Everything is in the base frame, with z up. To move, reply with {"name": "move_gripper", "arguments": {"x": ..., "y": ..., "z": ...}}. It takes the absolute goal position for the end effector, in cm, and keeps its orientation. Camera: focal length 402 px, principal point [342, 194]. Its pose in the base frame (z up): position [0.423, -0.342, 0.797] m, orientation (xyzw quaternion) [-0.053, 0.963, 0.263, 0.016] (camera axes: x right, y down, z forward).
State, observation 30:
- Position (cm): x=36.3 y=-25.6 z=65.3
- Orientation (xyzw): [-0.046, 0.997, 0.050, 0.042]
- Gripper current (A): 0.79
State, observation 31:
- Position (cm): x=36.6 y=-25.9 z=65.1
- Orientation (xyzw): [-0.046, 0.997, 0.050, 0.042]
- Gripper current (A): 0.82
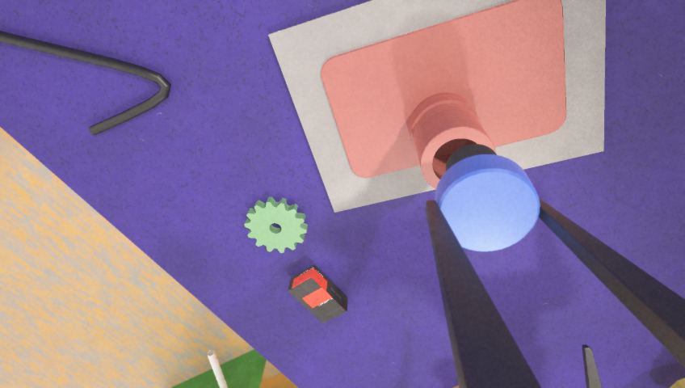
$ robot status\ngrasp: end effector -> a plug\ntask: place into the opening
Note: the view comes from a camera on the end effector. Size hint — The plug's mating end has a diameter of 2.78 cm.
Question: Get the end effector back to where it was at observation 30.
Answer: {"name": "move_gripper", "arguments": {"x": 36.3, "y": -25.6, "z": 65.3}}
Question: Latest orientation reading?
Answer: [-0.046, 0.997, 0.050, 0.042]
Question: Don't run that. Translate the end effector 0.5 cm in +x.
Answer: {"name": "move_gripper", "arguments": {"x": 37.1, "y": -25.9, "z": 65.1}}
